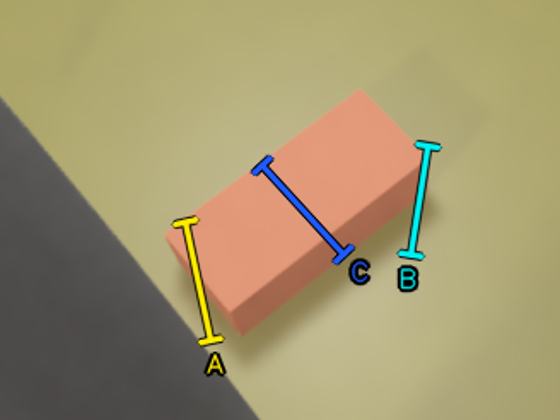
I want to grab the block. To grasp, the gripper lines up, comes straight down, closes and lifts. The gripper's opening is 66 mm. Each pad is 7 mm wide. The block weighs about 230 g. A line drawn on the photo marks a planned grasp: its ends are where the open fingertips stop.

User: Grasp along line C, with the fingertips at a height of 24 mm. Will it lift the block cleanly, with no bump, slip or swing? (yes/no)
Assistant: yes
